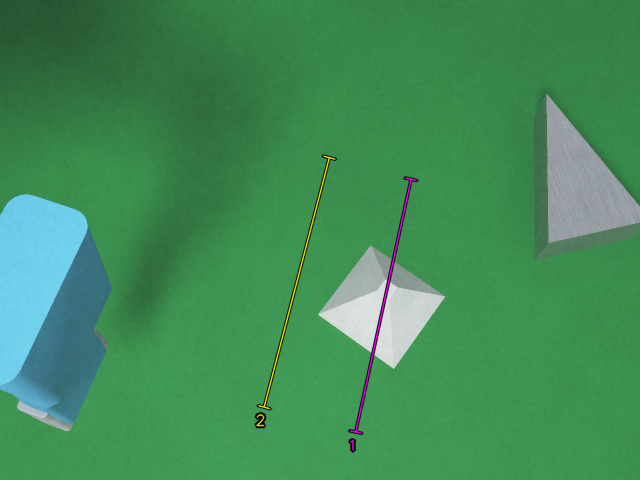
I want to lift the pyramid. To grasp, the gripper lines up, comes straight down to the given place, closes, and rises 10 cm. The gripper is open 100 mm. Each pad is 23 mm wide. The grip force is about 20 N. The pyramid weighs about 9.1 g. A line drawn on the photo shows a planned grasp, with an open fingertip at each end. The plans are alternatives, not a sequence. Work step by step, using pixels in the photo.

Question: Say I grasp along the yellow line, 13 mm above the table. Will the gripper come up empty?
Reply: Open fingertips: [264, 407] and [329, 157]
Way in: clear.
Between the pads: nothing. They close 11 mm to the side of it.
Answer: Yes

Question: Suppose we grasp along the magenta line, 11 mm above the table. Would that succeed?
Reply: Open fingertips: [355, 432] and [411, 179]
Way in: clear.
The fingers overlap it by 10 mm from their tips.
They meet a corner or a slope.
That's too steep for friction to hold.
Answer: No.
